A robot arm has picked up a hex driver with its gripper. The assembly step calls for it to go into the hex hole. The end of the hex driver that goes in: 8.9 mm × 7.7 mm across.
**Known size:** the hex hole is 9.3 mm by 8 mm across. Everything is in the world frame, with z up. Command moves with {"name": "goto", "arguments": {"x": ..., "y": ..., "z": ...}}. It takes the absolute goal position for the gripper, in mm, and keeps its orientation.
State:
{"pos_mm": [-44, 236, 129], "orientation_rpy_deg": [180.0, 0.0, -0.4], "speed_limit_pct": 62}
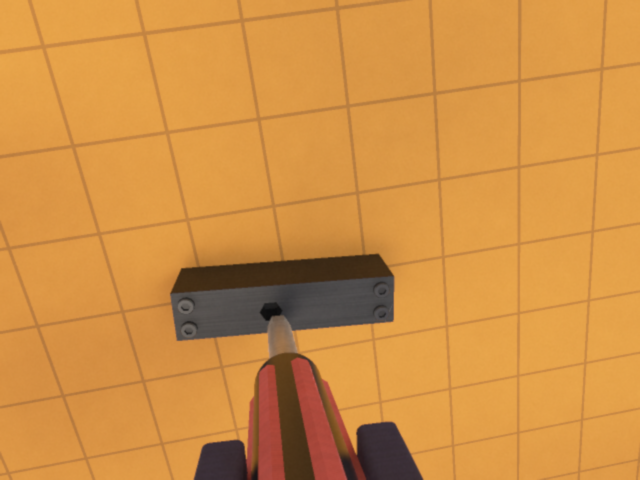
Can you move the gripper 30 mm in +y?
{"name": "goto", "arguments": {"x": -44, "y": 266, "z": 129}}
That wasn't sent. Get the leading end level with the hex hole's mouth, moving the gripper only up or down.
{"name": "goto", "arguments": {"x": -44, "y": 236, "z": 124}}
